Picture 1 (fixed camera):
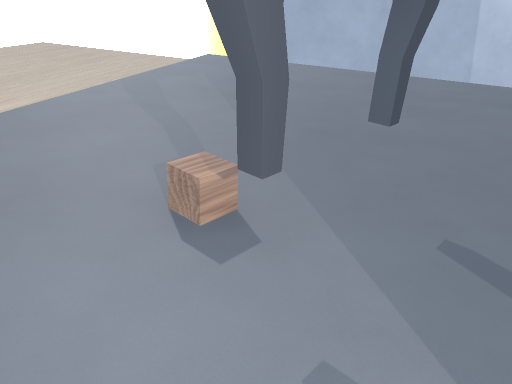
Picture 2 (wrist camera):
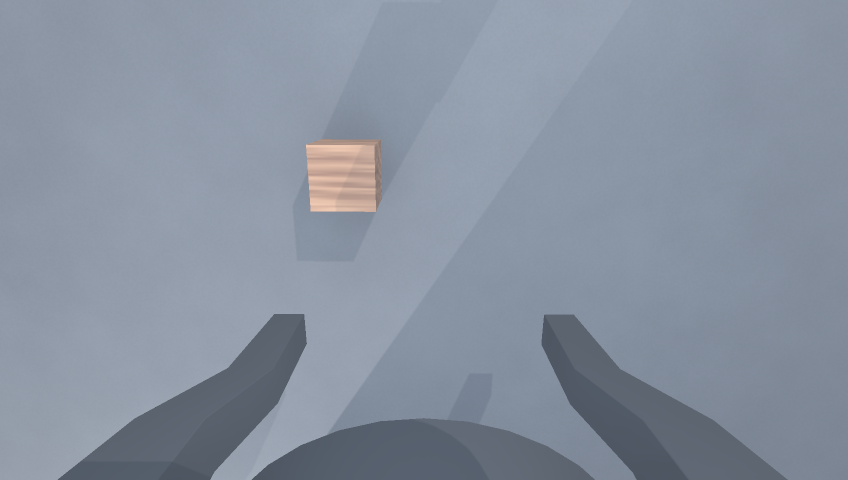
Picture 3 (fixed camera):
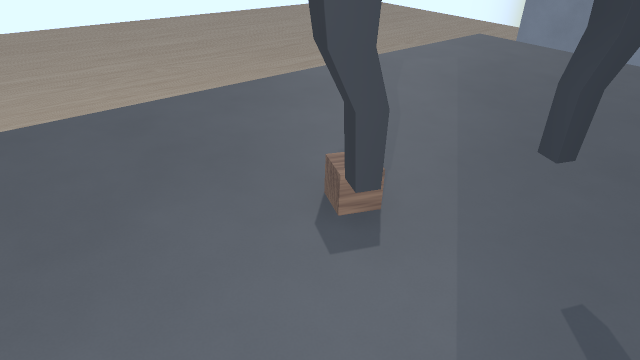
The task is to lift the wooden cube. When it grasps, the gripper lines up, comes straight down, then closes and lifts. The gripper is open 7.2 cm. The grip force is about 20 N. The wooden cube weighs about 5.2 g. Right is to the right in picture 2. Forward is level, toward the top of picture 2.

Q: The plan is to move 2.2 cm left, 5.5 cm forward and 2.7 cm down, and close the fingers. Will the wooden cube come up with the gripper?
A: Yes.

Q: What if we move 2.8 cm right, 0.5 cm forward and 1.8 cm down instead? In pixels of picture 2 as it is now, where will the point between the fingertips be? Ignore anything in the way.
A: (506, 289)

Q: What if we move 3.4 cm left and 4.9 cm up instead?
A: (252, 452)

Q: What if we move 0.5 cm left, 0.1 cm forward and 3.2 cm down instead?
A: (411, 285)

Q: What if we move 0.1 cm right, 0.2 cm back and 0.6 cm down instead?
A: (428, 325)

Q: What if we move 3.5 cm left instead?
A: (309, 329)

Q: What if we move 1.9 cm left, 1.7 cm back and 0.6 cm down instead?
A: (366, 367)
